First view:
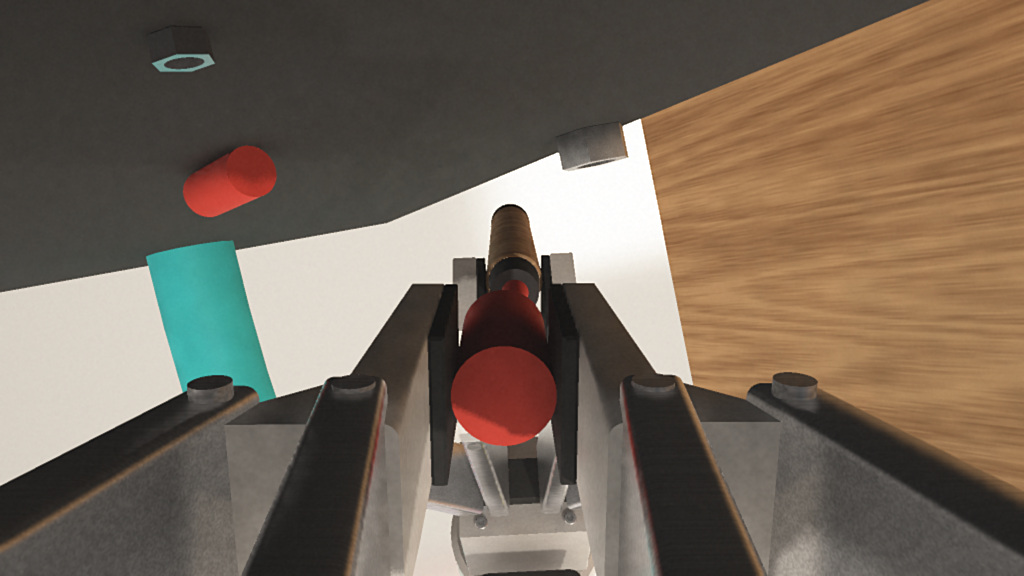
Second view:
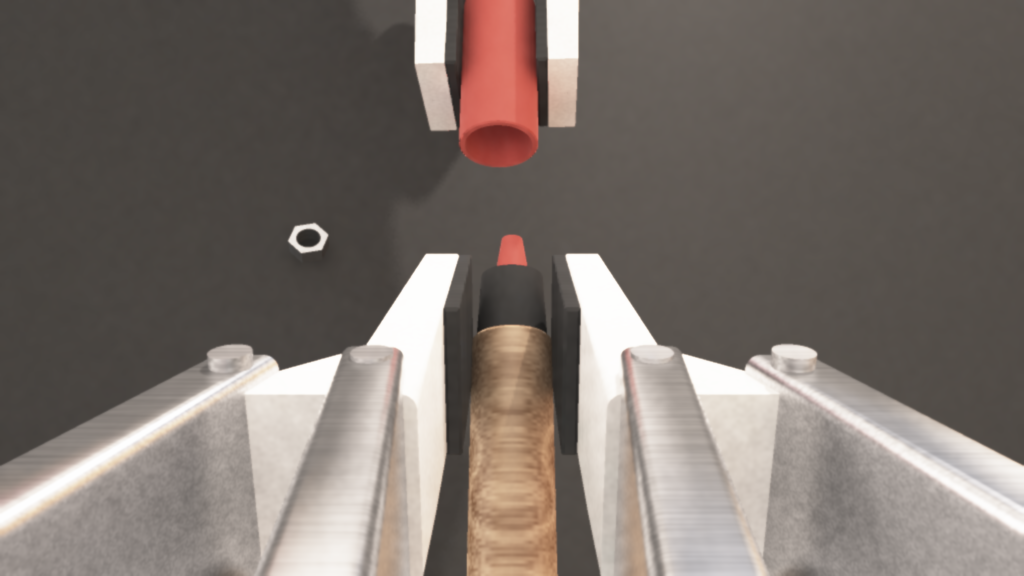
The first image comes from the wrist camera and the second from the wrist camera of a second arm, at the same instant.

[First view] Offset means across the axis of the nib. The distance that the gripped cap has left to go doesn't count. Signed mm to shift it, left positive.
-3 mm
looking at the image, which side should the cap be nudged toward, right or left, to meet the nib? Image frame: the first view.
right
